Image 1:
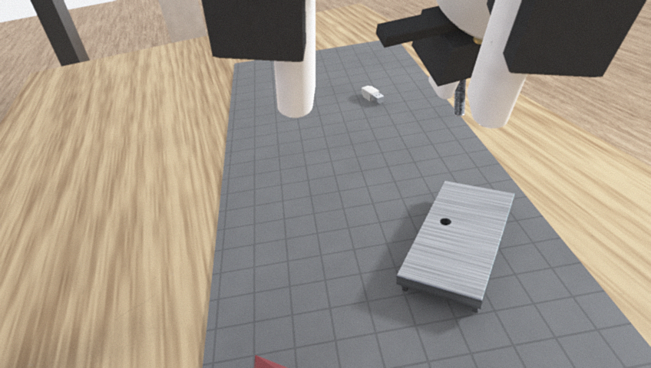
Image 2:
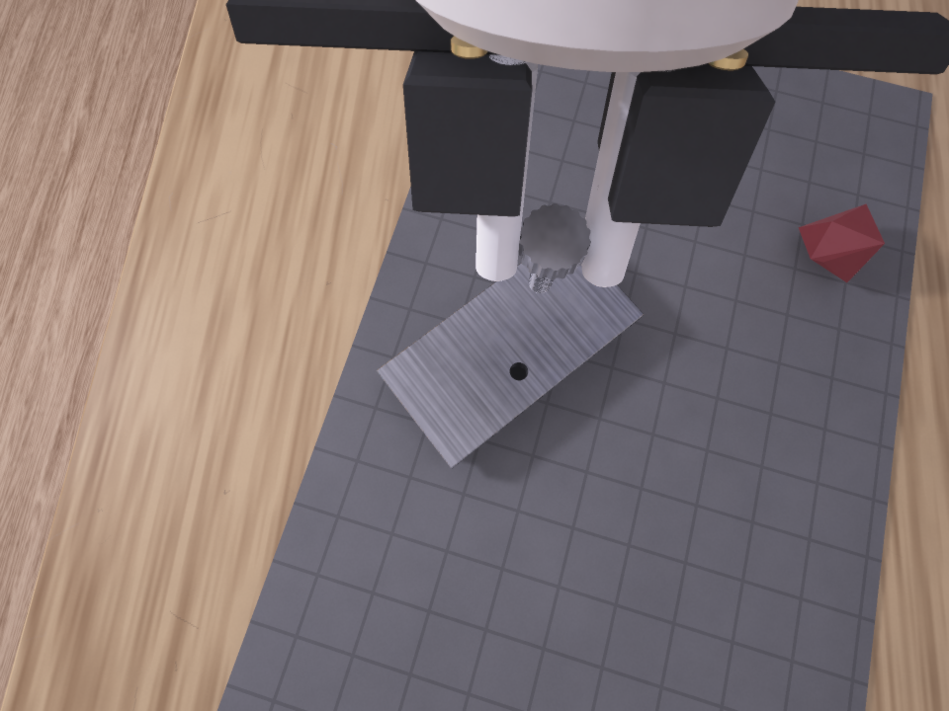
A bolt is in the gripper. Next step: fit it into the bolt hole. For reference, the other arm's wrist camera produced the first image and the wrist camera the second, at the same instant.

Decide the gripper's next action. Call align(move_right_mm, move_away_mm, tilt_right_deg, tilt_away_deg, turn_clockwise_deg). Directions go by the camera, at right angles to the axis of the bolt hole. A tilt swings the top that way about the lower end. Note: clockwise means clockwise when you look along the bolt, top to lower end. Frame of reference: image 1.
align(-4.7, 3.4, 1, -3, 0)
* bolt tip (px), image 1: [459, 114]
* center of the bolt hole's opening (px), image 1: [445, 221]
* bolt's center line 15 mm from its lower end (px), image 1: [460, 88]
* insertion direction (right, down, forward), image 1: [0.12, 0.81, 0.58]
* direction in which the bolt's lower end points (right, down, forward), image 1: [0.12, 0.84, 0.53]
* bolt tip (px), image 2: [539, 282]
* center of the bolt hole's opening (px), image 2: [518, 371]
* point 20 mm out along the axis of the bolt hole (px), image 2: [523, 359]
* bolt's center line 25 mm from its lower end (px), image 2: [552, 244]
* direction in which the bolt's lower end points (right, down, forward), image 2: [0.01, 0.19, 0.98]
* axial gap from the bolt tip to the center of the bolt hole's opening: 80.5 mm
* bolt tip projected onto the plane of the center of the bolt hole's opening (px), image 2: [514, 357]
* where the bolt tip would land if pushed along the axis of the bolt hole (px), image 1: [452, 225]
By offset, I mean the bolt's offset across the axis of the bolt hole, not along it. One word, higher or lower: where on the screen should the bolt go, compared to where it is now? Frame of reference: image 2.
lower
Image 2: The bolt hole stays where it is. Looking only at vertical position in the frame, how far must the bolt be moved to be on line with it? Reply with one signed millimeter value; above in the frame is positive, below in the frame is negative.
-5.6 mm
